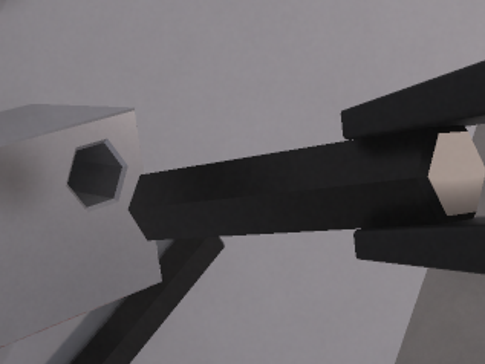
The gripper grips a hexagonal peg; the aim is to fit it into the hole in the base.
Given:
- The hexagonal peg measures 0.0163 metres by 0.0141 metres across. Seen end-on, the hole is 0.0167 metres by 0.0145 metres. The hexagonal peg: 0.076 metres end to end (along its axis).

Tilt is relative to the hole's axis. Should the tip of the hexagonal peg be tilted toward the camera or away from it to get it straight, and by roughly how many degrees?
Toward the camera, 4°
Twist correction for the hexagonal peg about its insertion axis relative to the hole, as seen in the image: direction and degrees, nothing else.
counterclockwise 11°
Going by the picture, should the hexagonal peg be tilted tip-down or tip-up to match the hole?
tip-up
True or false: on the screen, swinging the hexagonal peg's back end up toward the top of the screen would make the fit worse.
True
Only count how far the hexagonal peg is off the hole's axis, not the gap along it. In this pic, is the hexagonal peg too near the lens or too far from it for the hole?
Too near
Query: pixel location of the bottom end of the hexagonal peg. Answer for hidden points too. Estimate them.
(156, 206)
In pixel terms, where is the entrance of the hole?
(97, 175)
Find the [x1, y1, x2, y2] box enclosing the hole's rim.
[70, 143, 123, 206]
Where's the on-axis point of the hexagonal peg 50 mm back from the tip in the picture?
(325, 187)
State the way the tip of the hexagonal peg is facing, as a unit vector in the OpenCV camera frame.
[-0.56, 0.05, 0.82]
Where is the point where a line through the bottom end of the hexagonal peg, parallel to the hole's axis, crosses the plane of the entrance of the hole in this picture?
(80, 192)
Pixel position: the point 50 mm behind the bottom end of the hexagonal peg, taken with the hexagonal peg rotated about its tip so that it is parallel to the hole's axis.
(333, 238)
